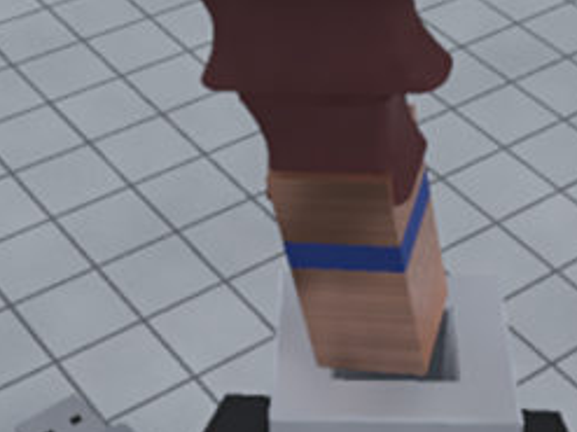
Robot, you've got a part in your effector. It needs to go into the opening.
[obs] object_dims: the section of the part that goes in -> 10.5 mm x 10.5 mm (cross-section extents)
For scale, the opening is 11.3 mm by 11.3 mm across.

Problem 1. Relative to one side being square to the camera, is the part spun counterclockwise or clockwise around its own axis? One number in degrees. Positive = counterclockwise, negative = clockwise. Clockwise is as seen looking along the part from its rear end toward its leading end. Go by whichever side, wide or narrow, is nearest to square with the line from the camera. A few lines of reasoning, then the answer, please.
Across its leading end, its midline runs from (335, 329) to (435, 335)
Square to the camera, that would run from (333, 344) to (435, 320)
So it's rolled about 23° clockwise
Answer: -23
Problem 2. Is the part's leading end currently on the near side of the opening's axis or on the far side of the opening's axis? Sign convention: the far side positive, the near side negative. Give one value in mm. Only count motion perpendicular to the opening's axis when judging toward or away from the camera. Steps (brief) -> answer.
Leading end at (384, 332), opening at (393, 340)
Gap along the axis ≈ 1.8 mm
Pushed straight in, it lands at (383, 347)
Its miss has a component of 8.2 px to the near side
Scale that way ≈ 6.45 px/mm
Offset = 8.2 / 6.45 = 1.3 mm
Answer: -1.3
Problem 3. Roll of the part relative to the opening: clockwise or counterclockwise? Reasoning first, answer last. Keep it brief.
Across its leading end, its midline runs from (335, 329) to (435, 335)
Matched to the opening, that would run from (333, 339) to (436, 325)
So it's rolled about 15° clockwise
Answer: clockwise
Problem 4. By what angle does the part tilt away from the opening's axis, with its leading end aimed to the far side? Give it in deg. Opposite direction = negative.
8
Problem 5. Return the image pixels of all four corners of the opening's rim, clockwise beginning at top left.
(335, 303), (448, 306), (455, 378), (334, 376)
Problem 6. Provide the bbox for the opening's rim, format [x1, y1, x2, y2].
[334, 303, 455, 378]
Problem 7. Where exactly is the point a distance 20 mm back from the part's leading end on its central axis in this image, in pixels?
(348, 171)
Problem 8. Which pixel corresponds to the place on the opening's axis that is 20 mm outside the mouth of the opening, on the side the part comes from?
(404, 163)
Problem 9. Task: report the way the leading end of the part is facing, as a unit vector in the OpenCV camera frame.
[0.14, 0.75, 0.65]
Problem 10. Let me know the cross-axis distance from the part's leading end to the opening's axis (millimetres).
1.5
